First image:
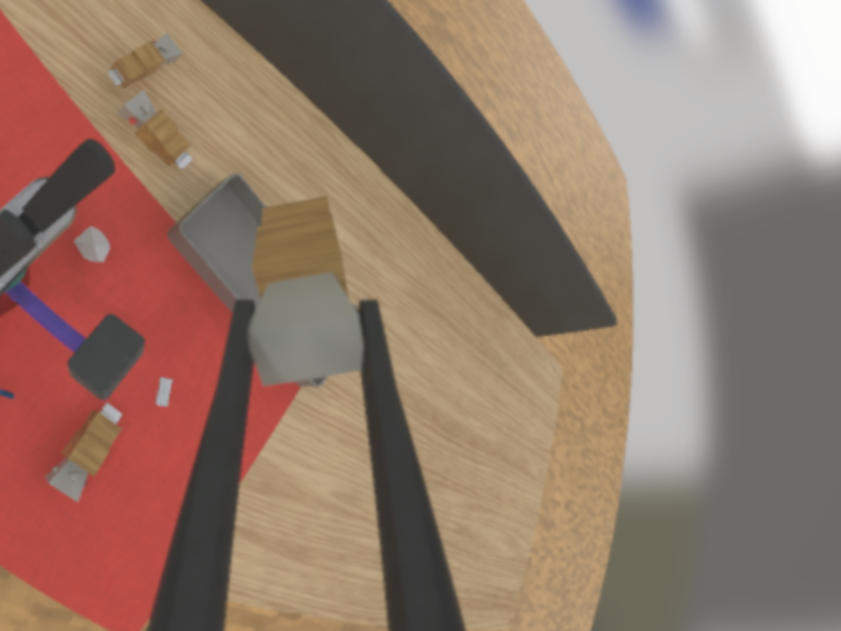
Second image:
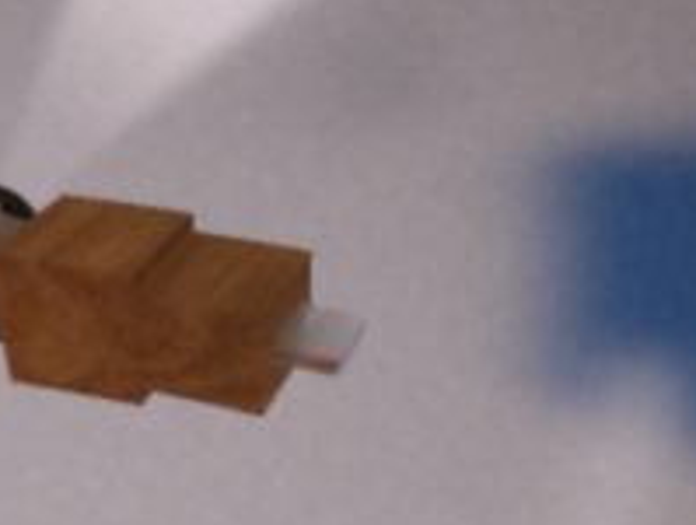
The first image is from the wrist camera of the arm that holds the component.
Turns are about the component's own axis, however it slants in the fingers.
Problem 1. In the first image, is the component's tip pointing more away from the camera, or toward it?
away
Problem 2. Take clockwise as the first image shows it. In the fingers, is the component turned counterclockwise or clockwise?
counterclockwise
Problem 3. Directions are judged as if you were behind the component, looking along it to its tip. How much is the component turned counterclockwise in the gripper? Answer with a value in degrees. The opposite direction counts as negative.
10.6
